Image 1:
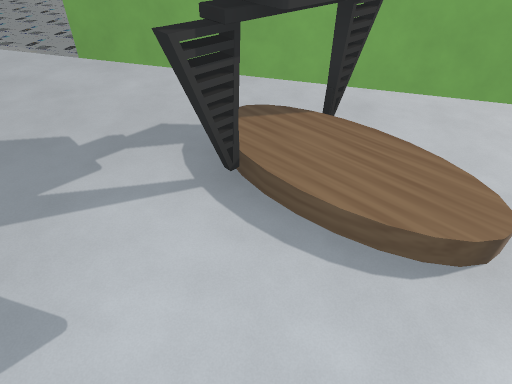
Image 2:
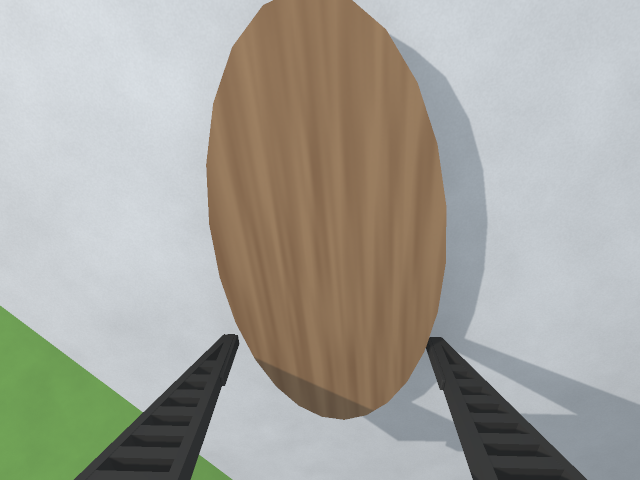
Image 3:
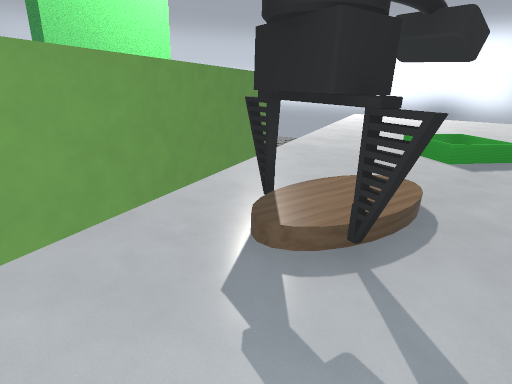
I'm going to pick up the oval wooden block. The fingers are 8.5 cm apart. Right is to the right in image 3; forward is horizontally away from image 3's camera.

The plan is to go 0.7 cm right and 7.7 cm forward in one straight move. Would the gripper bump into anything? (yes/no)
yes
